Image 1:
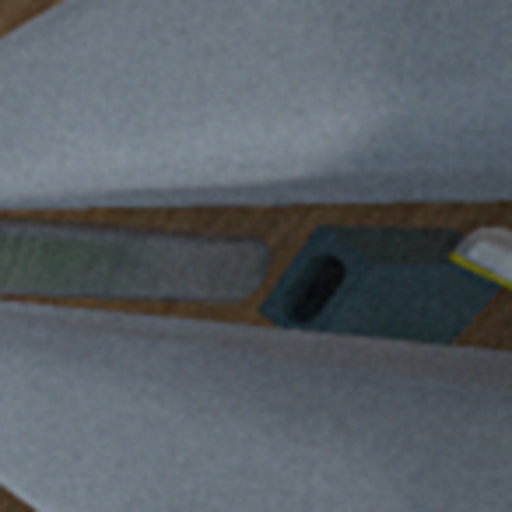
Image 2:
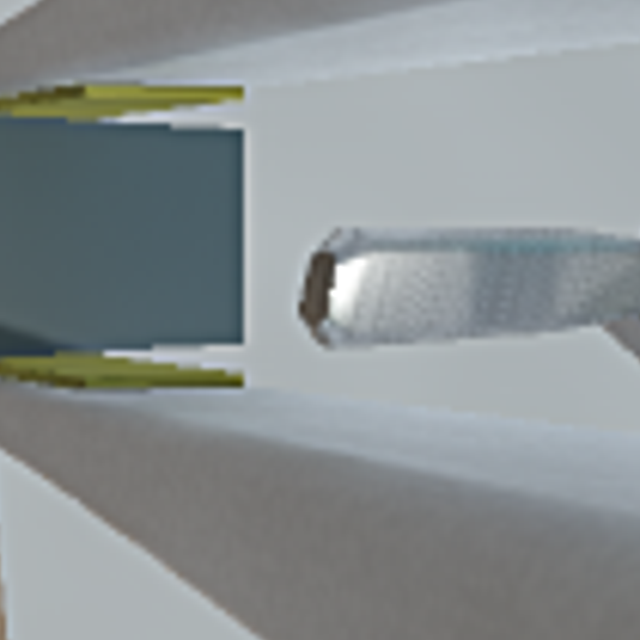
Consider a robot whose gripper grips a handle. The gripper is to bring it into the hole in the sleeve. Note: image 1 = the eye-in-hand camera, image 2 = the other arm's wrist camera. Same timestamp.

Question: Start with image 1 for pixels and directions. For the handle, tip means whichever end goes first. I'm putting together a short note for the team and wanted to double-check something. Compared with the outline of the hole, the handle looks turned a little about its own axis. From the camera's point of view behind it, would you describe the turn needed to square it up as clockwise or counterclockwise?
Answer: Clockwise
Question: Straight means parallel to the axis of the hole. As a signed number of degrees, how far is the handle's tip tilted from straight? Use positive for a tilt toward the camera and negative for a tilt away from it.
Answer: +2°
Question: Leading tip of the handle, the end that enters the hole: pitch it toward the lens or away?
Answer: Away
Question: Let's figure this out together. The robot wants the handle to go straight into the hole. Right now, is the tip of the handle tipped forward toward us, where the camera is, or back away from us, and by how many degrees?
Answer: Forward toward us, 2 degrees.
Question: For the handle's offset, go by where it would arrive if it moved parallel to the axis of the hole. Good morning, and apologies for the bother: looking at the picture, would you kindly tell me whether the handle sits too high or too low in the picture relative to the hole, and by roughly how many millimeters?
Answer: Too high, by 4 mm
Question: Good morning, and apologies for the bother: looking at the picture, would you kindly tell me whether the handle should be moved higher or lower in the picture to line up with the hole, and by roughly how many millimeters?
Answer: Lower, by 4 mm
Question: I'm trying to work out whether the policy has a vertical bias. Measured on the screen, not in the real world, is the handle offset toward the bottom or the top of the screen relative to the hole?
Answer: Top
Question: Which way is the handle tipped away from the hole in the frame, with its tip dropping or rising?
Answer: dropping
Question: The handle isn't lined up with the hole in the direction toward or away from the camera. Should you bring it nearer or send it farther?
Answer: Farther
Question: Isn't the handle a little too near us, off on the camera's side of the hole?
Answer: Yes
